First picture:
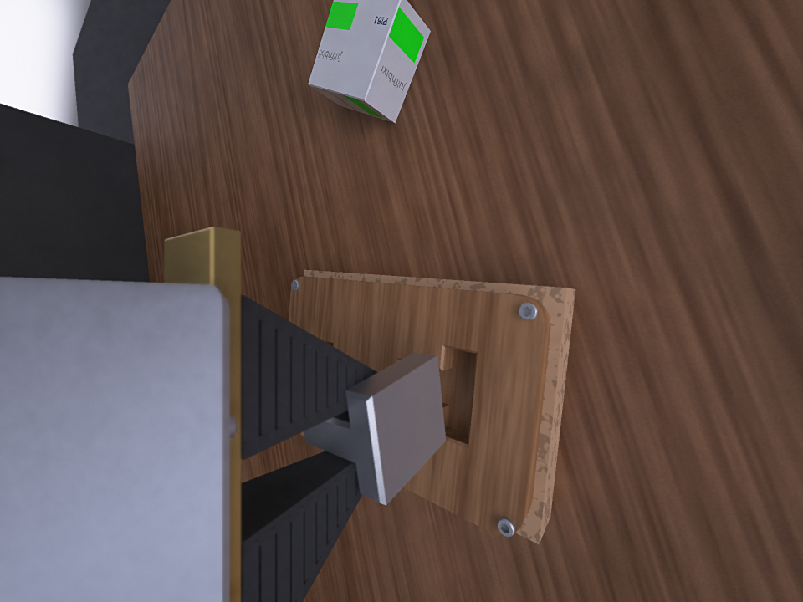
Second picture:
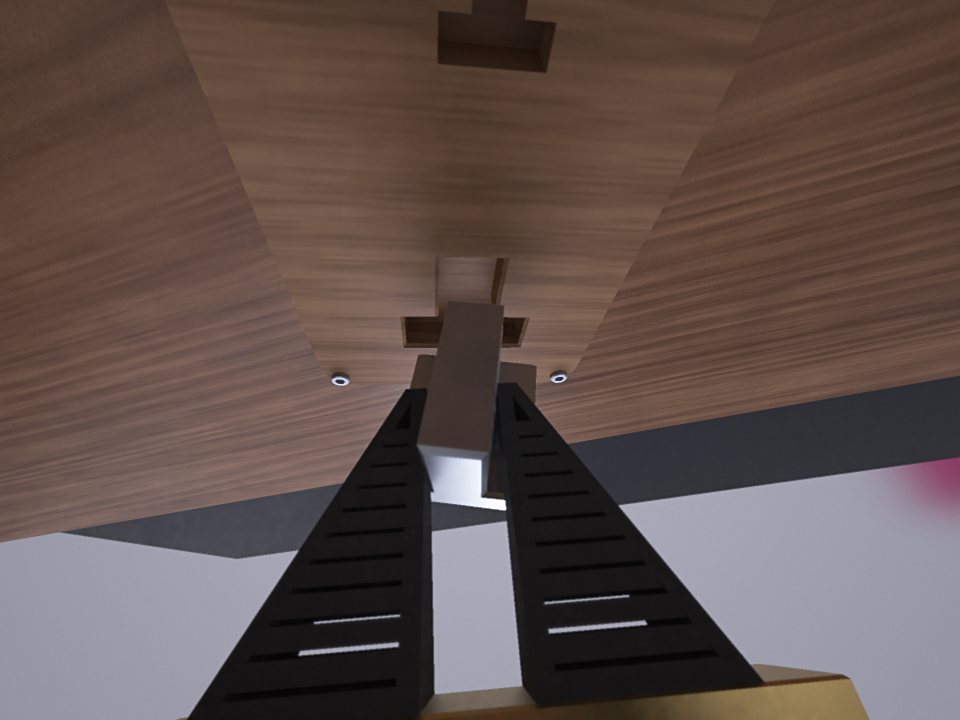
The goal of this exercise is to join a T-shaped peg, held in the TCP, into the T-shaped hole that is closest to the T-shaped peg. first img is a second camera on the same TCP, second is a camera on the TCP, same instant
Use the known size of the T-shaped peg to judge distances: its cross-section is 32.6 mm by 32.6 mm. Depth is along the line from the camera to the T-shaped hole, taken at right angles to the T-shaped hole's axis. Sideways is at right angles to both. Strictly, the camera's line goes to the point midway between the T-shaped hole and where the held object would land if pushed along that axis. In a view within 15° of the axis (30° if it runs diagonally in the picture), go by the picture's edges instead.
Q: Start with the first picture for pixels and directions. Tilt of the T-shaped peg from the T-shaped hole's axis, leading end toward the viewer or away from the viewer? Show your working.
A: Leading end at (406, 390)
30 mm back along its center line: (352, 427)
If it were straight, that would be at (352, 410)
The difference has a component of 6.6 px away from the viewer
At about 2.24 px/mm, that's 6.6 / 2.24 = 2.9 mm
Its tail end leans asin(2.9 / 30) = 6° that way, so its leading end points toward the viewer
=> toward
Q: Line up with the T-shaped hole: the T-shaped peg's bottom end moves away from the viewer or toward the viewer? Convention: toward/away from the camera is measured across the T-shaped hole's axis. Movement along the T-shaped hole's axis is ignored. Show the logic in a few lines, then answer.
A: The first picture: leading end at (406, 390), T-shaped hole at (430, 388)
The second picture: leading end at (477, 342), T-shaped hole at (467, 308)
Let g be the gap along the axis, d the offset away from the first picture's camera, and s the offset downward in the first picture
s ≈ -2.8 mm
In the first picture it looks 8.8 mm out along the axis: 0.55 g + 0.83 d + 0.01 s = 8.8
In the second picture it looks 8.9 mm out along the axis: 0.75 g - 0.6 d + 0.28 s = 8.9
Solving: g = 14.0 mm, d = 1.4 mm
=> toward
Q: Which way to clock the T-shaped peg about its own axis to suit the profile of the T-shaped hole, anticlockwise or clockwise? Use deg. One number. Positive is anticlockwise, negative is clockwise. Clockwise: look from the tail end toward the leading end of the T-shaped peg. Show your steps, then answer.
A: Across its leading end, its midline runs from (402, 352) to (410, 426)
Matched to the T-shaped hole, that would run from (405, 353) to (407, 425)
So it's rolled about 6° anticlockwise
=> -6
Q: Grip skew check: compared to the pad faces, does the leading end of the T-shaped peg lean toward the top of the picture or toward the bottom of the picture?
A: up
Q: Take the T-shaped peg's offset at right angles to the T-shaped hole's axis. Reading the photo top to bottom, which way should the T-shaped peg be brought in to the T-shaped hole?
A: Toward the bottom
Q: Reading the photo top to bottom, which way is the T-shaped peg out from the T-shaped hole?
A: Toward the top
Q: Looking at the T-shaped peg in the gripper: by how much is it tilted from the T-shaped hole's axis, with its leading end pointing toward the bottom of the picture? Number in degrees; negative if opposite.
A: -9
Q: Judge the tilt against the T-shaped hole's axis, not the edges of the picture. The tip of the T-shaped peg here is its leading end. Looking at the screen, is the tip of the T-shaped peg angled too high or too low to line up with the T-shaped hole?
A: Too high
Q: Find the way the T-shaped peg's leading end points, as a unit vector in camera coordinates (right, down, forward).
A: [0.58, -0.19, 0.79]
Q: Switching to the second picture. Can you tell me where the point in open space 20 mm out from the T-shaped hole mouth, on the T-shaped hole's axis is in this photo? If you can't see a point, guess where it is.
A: (471, 367)
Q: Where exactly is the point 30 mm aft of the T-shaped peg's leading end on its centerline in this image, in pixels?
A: (460, 451)
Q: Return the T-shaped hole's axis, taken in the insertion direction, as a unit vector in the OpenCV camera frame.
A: [-0.07, -0.83, 0.56]
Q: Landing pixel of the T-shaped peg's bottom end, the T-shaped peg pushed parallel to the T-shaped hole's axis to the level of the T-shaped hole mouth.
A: (473, 302)
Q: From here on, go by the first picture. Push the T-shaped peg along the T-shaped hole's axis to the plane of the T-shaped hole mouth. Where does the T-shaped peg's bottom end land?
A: (425, 382)
